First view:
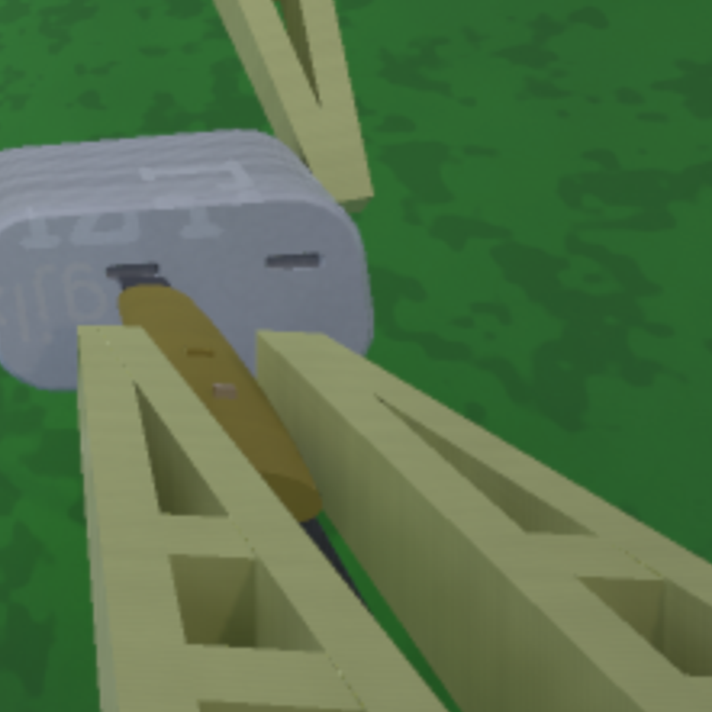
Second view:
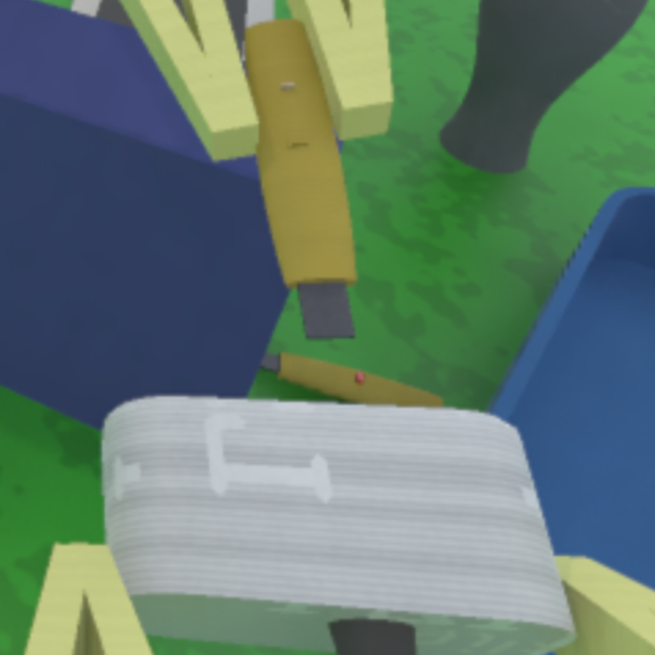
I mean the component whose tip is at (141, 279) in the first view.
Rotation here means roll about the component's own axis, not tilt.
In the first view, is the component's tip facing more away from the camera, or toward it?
away
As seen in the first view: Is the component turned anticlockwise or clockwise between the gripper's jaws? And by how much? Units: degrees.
0°
